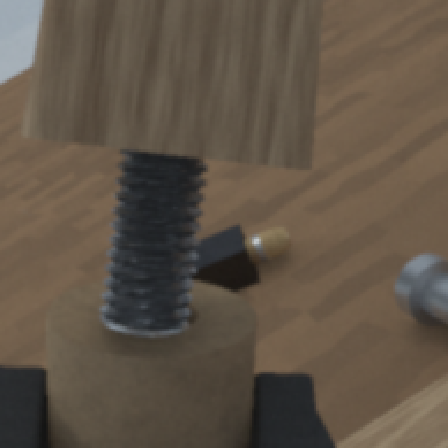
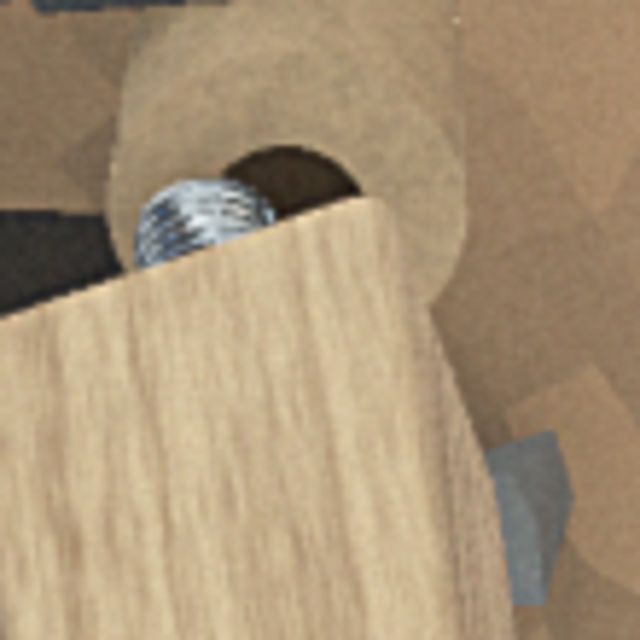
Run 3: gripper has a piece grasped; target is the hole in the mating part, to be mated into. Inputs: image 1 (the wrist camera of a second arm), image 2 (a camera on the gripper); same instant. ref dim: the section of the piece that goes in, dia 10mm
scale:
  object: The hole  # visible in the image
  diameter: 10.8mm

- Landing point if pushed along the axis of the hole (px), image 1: (143, 332)
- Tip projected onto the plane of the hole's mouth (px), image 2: (204, 227)
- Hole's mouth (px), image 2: (287, 215)
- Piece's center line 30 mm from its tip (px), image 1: (177, 47)
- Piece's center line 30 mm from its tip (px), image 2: (253, 537)
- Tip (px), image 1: (143, 325)
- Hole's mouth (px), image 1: (151, 313)
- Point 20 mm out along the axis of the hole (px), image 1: (154, 143)
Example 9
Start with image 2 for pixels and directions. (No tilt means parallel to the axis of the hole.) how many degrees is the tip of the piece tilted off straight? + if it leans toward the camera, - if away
+2°
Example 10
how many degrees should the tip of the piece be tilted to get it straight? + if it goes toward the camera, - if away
-2°
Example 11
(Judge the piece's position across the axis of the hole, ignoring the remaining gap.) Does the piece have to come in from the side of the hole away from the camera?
Yes
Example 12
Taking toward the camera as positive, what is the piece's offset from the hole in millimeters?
-1.5 mm
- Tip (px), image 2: (204, 234)
